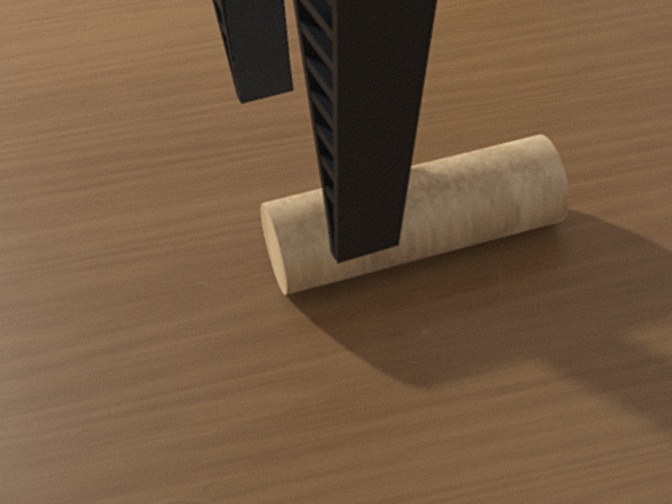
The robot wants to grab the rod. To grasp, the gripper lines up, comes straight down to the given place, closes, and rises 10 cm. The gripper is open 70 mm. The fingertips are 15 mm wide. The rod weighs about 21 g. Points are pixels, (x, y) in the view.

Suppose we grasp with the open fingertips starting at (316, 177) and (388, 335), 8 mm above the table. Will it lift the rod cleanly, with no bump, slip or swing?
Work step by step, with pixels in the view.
Way in: clear.
The fingers overlap it by 16 mm from their tips.
Width at the pads: 24 mm
Once gripped, the pads press on it head-on.
Weight: about 21 g
Center of mass: (415, 212), 20 mm horizontally from the middle of where it's gripped
The pads can hold that.
Answer: Yes.
